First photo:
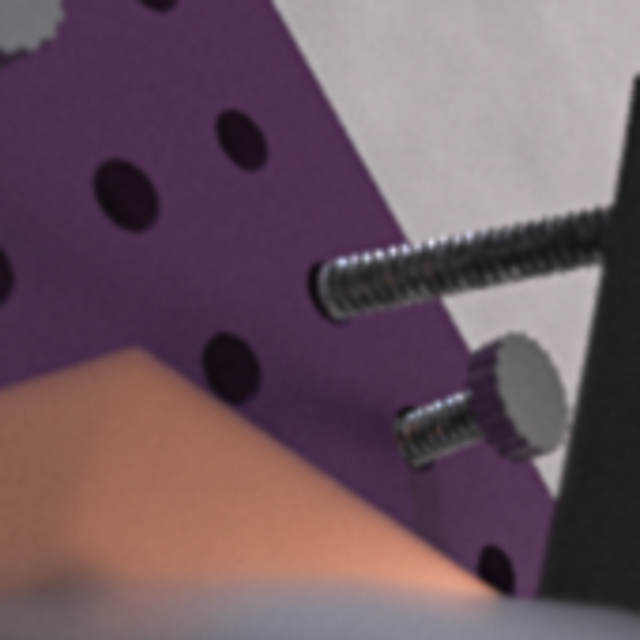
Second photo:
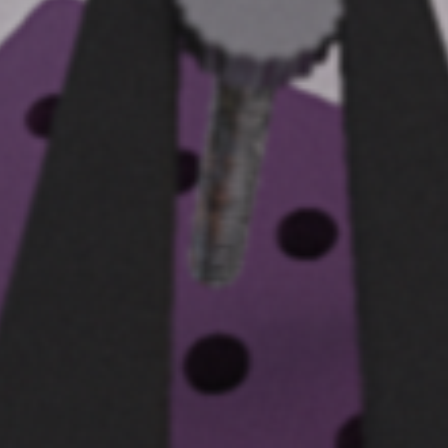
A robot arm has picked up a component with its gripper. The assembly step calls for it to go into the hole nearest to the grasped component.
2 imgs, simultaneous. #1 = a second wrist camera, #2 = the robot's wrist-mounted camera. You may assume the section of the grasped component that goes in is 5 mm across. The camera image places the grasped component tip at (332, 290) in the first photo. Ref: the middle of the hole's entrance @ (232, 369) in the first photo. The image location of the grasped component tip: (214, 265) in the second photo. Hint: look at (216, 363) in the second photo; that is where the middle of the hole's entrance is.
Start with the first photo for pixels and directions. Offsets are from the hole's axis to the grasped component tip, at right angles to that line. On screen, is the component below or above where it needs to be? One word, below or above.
above

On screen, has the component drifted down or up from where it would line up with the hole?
Up

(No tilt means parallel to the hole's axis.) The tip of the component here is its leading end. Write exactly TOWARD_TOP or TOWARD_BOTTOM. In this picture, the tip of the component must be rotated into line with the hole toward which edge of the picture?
TOWARD_BOTTOM

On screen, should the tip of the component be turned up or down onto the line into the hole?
down

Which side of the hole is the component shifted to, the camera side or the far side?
The far side, 4.1 mm.

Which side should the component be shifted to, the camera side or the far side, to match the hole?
The camera side, 4.1 mm.

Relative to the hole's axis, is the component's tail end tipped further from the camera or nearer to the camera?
Further

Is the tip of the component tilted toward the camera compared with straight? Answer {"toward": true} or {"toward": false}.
{"toward": true}
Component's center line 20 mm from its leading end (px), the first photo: (552, 245)
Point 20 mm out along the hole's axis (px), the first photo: (424, 284)
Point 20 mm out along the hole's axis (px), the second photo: (187, 241)
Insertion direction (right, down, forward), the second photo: [0.09, 0.72, 0.69]
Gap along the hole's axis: 9.1 mm
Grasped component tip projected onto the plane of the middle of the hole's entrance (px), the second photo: (225, 318)
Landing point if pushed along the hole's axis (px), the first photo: (250, 327)
